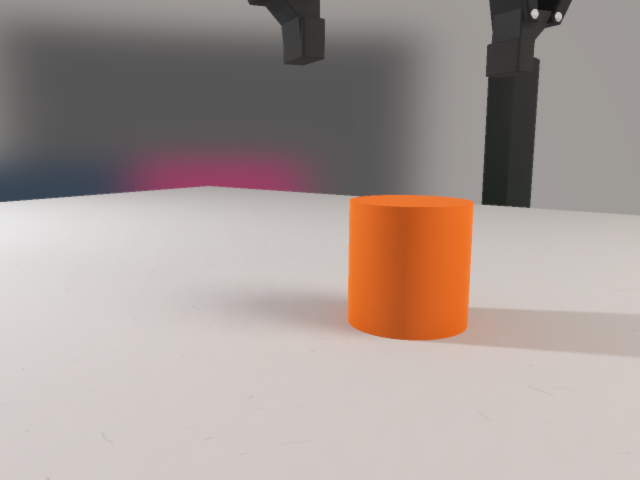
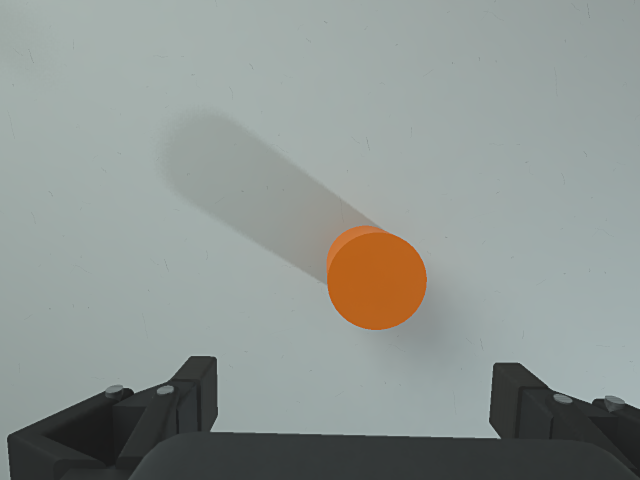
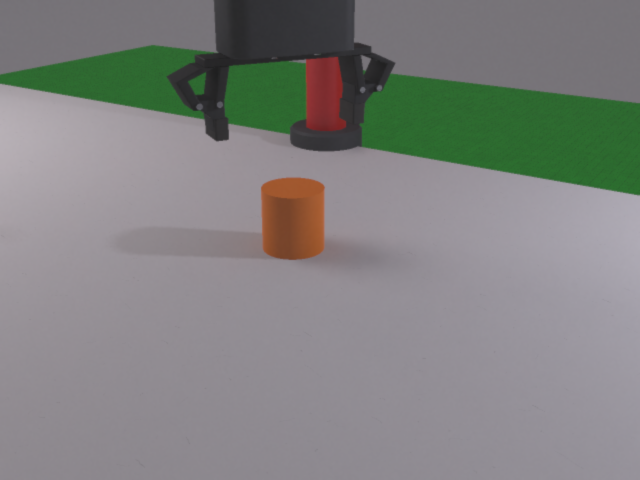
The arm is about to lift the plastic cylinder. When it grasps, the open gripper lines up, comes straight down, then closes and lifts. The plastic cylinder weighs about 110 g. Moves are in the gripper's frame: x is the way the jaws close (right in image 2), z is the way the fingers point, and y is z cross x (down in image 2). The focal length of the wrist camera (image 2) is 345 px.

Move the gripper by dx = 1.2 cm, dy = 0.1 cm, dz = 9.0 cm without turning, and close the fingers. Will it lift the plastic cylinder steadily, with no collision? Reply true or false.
false

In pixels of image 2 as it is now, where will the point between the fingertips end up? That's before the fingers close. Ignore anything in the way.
(360, 314)

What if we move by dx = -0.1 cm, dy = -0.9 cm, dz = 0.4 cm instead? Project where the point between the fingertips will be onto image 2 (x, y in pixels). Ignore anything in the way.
(349, 361)
